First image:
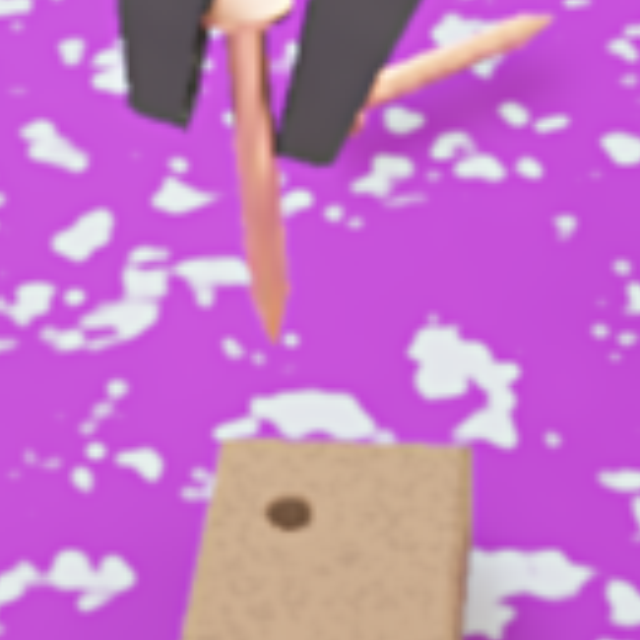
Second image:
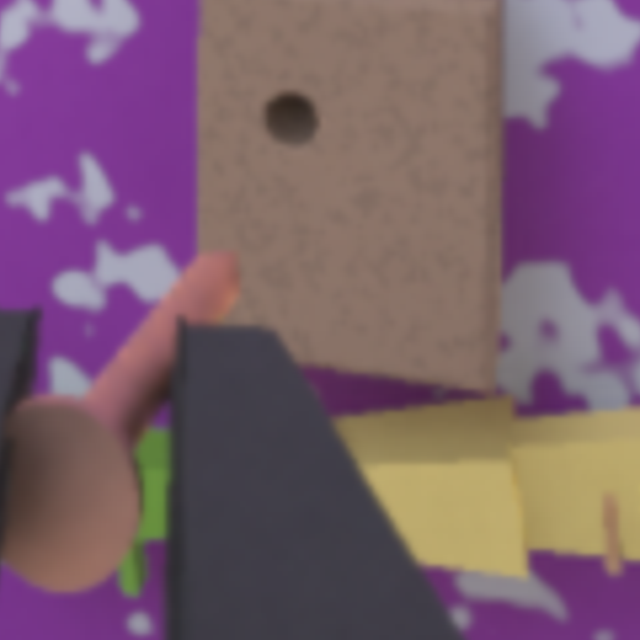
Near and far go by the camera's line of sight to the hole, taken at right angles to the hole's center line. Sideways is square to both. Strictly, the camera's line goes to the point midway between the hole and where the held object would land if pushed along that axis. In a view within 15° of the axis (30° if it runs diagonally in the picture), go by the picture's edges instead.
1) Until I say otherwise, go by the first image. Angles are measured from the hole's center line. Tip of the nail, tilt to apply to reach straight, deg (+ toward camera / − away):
-9°
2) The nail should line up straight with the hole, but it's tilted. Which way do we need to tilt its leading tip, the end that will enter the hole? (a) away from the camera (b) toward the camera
a
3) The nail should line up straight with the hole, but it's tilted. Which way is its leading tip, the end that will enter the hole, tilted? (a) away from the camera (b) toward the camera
b
